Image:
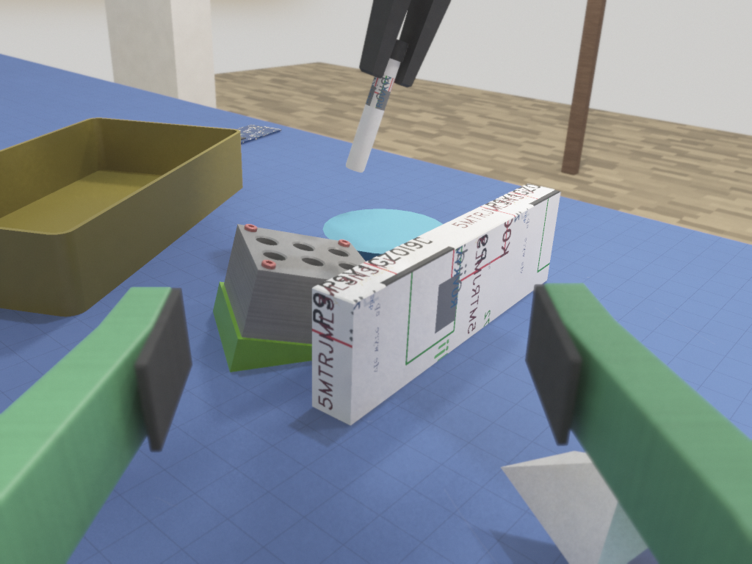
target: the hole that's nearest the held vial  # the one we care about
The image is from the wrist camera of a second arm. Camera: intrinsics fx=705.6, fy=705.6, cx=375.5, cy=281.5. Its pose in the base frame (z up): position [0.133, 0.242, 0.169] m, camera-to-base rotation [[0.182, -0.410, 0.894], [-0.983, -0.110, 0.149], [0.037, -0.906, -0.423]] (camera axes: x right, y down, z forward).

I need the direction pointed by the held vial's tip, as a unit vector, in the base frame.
[-0.17, 0.26, -0.95]

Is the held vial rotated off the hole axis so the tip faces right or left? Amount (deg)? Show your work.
Tip at (354, 169)
50 mm back along its center line: (388, 66)
If it were straight, that would be at (383, 64)
The difference has a component of 5.3 px right
At about 2.19 px/mm, that's 5.3 / 2.19 = 2.4 mm
Its tail end leans asin(2.4 / 50) = 3° that way, so its tip points left
=> left, 3°

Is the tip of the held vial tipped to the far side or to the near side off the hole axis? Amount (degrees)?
near side, 3°

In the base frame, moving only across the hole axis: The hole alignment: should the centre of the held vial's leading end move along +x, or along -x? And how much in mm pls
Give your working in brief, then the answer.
Move right ≈ 3.5 mm, along [0.12, -0.96, -0.24]
Move to the far side ≈ -5.0 mm, along [0.98, 0.15, -0.09]
x: 3.5 × 0.12 + -5.0 × 0.98 = -4.5 mm
=> -x, 4.5 mm

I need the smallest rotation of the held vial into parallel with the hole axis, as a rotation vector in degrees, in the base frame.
[-2, -3, 0]

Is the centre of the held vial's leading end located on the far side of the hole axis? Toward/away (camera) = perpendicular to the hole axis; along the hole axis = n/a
yes

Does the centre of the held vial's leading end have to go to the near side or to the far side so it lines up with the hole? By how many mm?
near side, 5.0 mm
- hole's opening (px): (338, 251)
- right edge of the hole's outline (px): (348, 254)
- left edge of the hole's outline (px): (328, 248)
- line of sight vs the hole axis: 72°
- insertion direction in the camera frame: [-0.28, 0.90, 0.33]
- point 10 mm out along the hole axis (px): (344, 233)
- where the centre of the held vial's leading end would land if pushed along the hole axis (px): (332, 246)
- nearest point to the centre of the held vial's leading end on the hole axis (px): (360, 173)
